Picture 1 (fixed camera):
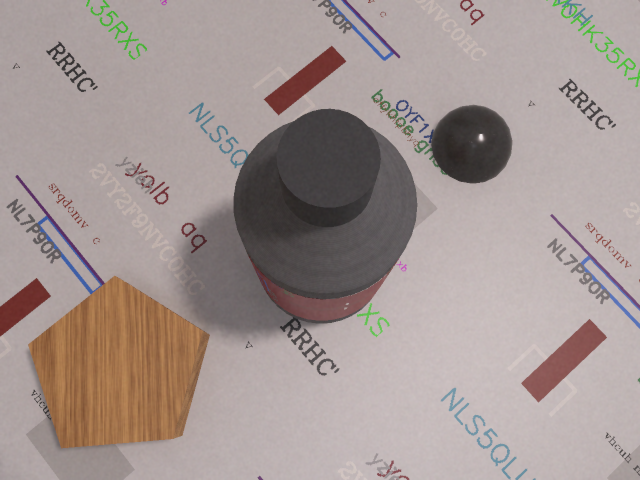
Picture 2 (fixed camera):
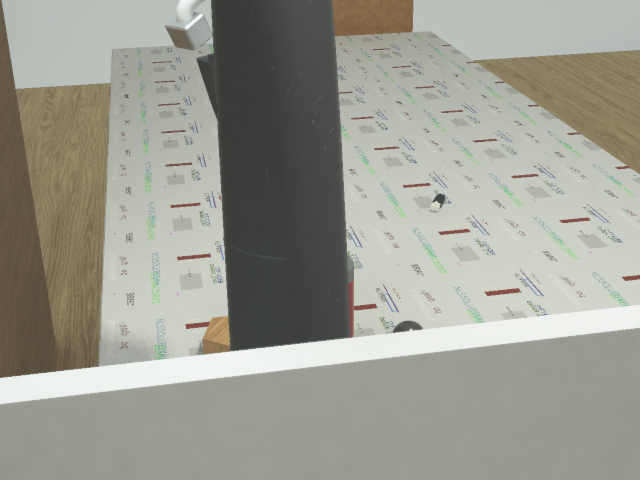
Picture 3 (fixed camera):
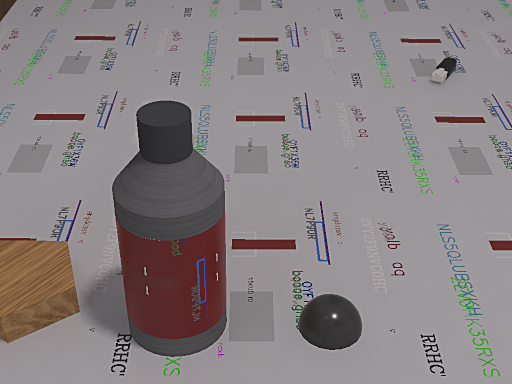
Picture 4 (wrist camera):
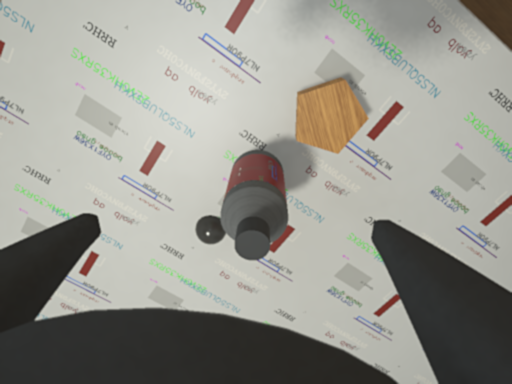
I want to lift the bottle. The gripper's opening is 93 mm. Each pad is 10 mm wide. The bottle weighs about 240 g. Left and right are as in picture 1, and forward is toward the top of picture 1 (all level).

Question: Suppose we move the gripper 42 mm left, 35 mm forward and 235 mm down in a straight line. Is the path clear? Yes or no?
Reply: Yes
